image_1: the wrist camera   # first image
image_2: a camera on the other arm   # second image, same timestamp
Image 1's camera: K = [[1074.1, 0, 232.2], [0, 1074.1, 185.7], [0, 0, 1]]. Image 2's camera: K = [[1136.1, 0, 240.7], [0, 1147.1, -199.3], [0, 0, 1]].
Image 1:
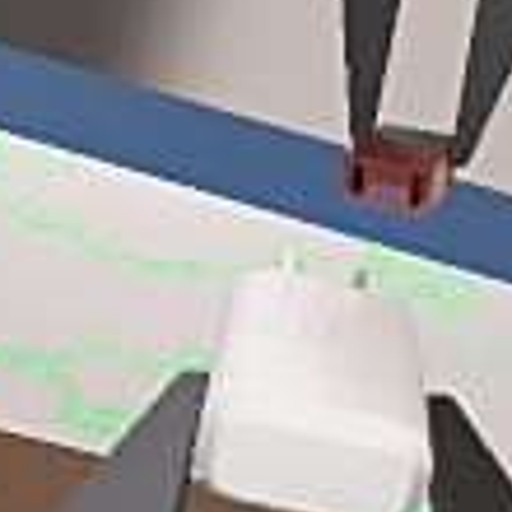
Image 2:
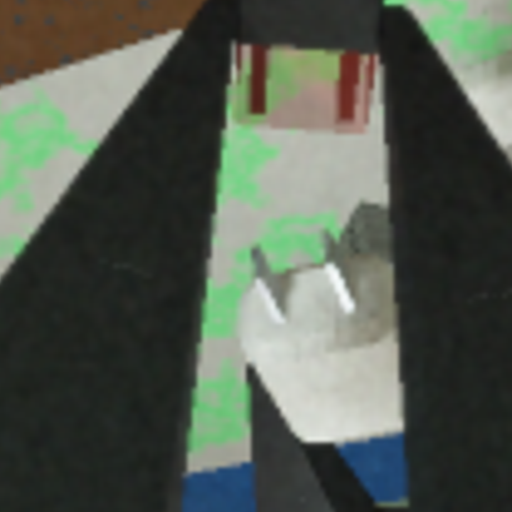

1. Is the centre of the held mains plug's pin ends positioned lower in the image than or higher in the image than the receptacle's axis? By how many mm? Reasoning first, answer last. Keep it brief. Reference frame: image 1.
Tip at (320, 275), receptacle at (386, 185)
Gap along the axis ≈ 46.4 mm
Pushed straight in, it lands at (386, 198)
Its miss has a component of 12.1 px down in the image
Scale that way ≈ 4.5 px/mm
Offset = 12.1 / 4.5 = 2.7 mm
Answer: 2.7 mm lower
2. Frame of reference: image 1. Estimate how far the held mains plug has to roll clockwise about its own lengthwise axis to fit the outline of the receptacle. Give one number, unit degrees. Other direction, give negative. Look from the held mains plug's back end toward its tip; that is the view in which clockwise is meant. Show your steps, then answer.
Across its tip, its midline runs from (280, 266) to (360, 284)
Matched to the receptacle, that would run from (279, 271) to (361, 279)
So it's rolled about 8° clockwise
Answer: -8
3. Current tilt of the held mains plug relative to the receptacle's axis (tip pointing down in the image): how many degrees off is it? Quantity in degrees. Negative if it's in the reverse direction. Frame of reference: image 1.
-4
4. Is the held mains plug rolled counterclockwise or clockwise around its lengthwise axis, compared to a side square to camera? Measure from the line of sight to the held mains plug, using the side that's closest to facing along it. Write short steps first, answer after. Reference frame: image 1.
Across its tip, its midline runs from (280, 266) to (360, 284)
Square to the camera, that would run from (279, 273) to (361, 277)
So it's rolled about 11° clockwise
Answer: clockwise
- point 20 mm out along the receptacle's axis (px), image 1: (360, 214)
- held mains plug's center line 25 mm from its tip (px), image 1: (317, 348)
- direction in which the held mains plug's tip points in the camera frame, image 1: [0.10, -0.36, 0.93]
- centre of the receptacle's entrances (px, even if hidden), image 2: (301, 98)
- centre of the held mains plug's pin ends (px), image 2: (291, 255)
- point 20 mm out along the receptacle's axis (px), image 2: (295, 178)
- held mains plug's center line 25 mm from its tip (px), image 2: (325, 323)
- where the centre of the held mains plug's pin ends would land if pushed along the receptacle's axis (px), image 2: (305, 83)
